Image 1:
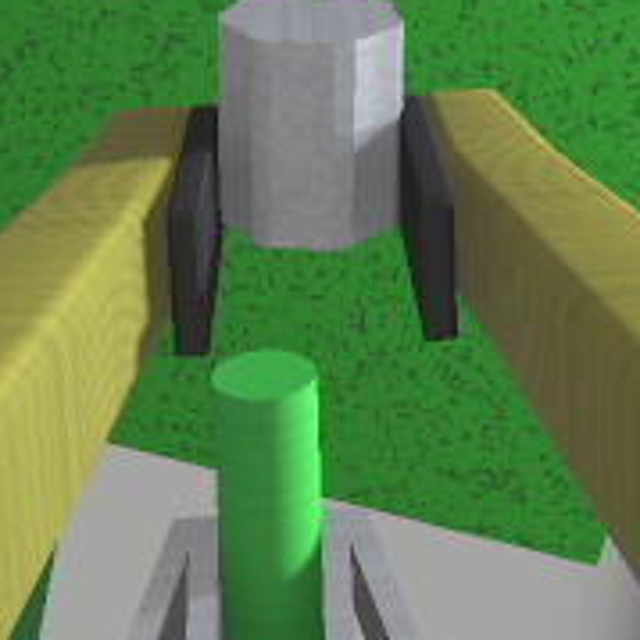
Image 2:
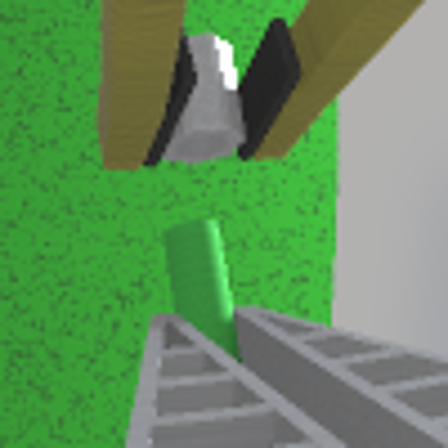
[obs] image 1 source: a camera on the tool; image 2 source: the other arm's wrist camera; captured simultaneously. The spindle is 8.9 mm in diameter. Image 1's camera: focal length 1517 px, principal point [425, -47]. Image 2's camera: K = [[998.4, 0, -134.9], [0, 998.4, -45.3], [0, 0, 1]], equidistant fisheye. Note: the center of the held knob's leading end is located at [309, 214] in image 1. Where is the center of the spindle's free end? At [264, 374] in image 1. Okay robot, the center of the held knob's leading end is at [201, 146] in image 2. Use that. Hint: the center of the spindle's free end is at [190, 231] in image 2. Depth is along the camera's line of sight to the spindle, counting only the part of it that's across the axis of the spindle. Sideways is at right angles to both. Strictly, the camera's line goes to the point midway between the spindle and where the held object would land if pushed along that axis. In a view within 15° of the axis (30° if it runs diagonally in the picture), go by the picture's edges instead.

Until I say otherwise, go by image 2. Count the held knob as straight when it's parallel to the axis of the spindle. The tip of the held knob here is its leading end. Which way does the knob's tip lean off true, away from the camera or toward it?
Away
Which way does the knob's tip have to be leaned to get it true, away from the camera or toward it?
Toward
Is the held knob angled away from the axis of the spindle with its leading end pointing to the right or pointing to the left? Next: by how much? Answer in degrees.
left, 3 degrees
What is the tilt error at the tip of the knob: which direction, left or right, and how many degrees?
Left, 3°
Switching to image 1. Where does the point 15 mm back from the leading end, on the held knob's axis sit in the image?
[311, 42]
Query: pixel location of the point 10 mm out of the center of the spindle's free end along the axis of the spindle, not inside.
[259, 263]
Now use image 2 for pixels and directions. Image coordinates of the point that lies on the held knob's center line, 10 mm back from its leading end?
[193, 92]
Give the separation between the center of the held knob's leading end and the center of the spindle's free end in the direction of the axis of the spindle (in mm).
14.5 mm
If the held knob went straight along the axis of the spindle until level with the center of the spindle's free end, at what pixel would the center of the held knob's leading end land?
[217, 227]
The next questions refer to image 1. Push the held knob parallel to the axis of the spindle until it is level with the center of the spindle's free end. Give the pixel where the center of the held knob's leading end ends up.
[314, 375]
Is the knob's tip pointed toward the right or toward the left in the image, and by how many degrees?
Toward the left, 2°
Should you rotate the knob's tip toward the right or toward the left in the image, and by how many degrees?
Toward the right, 2°
